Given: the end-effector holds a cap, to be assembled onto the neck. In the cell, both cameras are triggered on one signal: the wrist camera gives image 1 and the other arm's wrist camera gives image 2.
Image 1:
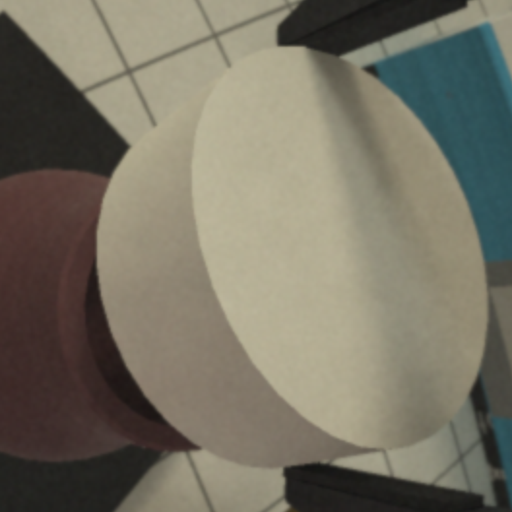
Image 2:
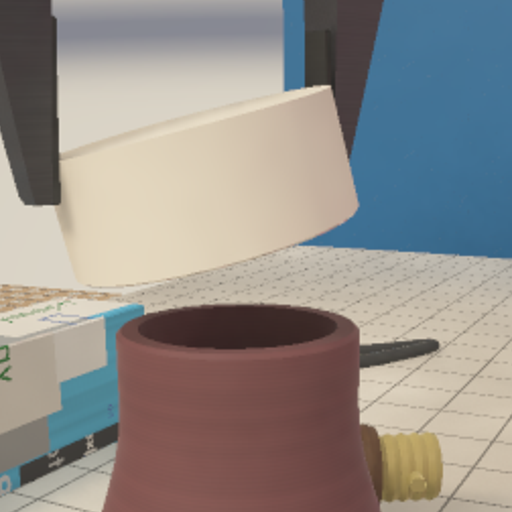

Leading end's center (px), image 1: (254, 284)
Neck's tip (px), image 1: (190, 310)
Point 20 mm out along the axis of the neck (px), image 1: (295, 307)
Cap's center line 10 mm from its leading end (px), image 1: (318, 256)
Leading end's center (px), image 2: (216, 238)
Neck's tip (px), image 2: (237, 325)
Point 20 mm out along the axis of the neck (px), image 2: (235, 178)
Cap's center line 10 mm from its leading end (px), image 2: (197, 166)
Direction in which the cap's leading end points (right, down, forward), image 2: [0.24, 0.92, 0.30]
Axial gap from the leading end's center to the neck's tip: 12 mm
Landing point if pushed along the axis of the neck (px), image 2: (218, 327)
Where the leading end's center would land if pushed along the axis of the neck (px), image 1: (195, 288)
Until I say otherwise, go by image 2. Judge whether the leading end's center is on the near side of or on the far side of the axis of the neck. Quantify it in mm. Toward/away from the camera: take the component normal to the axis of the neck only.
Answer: Near side, 1 mm
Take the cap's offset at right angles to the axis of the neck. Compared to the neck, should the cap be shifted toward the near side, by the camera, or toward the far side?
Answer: Toward the far side, 1 mm.
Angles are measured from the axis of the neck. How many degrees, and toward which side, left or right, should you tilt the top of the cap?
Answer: 13.5 degrees, right
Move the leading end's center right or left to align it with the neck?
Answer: Right
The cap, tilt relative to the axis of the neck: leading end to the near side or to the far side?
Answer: Far side
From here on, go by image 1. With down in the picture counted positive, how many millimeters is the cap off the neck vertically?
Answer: -3 mm
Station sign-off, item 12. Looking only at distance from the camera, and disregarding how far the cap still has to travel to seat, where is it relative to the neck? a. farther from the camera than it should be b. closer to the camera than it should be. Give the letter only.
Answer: a
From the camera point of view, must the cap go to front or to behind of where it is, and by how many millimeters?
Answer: To front, 1 mm
